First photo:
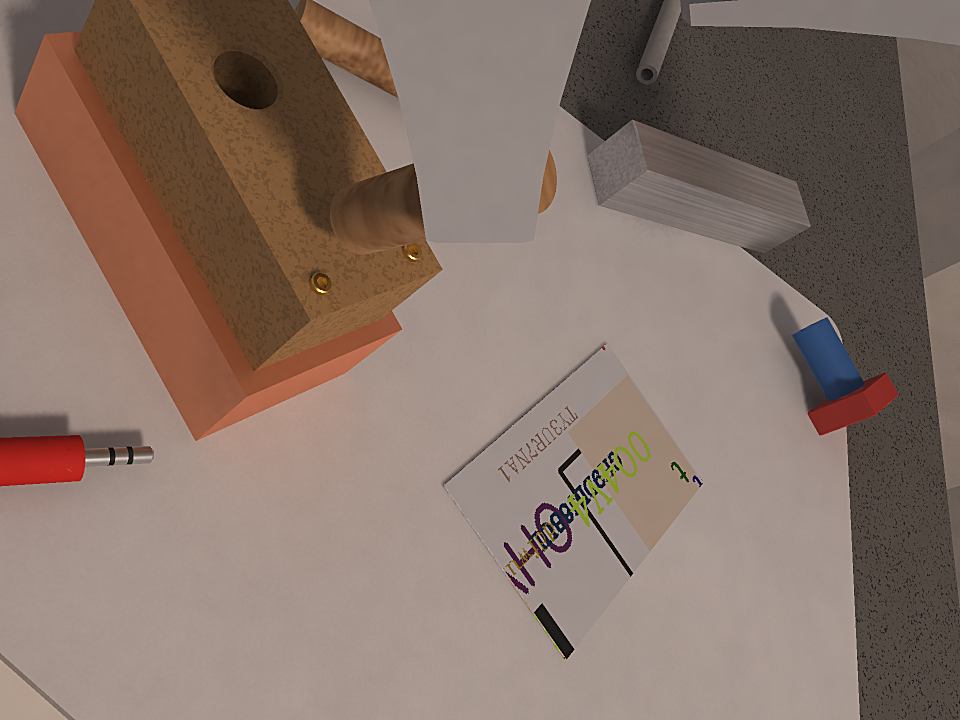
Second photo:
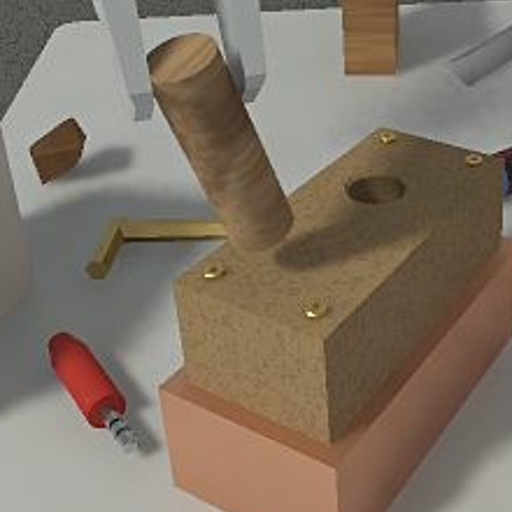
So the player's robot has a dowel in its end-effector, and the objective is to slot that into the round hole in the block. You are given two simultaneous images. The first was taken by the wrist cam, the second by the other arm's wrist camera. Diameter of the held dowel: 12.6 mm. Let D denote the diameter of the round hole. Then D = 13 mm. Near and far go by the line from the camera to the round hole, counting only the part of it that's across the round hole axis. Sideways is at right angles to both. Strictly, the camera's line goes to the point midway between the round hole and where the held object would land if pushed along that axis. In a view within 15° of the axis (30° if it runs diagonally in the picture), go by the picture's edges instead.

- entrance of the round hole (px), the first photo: (248, 77)
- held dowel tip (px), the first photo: (359, 219)
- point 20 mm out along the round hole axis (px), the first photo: (294, 8)
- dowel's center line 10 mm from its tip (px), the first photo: (394, 209)
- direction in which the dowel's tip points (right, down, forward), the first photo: [-0.69, 0.06, 0.72]
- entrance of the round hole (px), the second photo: (376, 186)
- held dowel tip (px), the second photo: (261, 225)
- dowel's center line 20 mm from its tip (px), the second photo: (225, 151)
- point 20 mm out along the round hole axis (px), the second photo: (374, 106)
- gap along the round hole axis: 9.9 mm
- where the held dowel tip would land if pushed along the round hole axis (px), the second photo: (265, 269)
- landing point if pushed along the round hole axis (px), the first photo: (333, 245)
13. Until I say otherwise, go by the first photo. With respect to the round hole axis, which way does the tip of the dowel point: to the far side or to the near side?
far side
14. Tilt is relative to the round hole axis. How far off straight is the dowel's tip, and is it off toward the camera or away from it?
12°, away from the camera
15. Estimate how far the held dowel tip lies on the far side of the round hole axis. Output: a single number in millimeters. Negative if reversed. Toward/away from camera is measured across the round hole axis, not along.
-19.4
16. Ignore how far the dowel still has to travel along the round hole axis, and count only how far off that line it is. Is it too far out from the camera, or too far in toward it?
Too far in toward the camera, 19.4 mm.
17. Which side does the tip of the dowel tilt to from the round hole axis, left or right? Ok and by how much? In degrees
16° left
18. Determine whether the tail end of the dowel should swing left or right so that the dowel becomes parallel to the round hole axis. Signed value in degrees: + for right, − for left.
-16
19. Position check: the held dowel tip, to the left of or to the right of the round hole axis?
right
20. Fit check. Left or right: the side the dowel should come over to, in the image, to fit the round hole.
Left
